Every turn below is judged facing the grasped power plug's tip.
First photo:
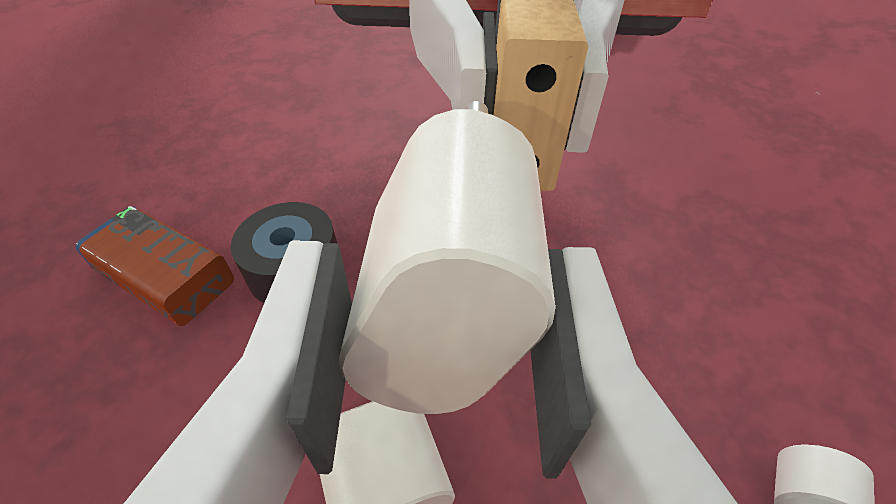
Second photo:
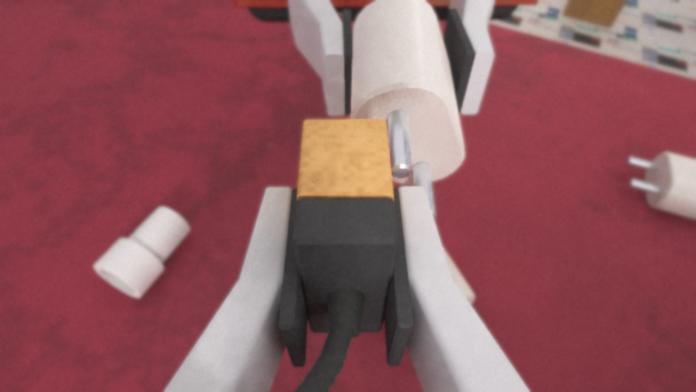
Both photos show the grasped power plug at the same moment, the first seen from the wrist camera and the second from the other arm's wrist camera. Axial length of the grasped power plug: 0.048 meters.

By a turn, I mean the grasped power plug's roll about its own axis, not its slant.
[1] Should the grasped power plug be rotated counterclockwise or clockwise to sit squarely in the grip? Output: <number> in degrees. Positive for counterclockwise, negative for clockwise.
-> -24
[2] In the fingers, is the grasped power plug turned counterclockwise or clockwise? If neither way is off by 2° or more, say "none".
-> Counterclockwise
